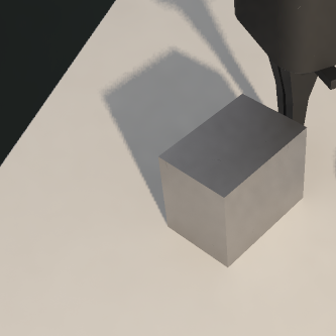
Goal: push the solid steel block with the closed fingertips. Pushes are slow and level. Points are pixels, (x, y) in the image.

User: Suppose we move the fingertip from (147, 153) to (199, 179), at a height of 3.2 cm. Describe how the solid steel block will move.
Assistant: It slides, and turns counterclockwise by about 20° (seen from above).

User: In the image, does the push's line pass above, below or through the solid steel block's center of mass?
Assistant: Below it

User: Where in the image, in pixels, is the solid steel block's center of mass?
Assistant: (235, 178)

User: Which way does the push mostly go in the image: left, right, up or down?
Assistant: right
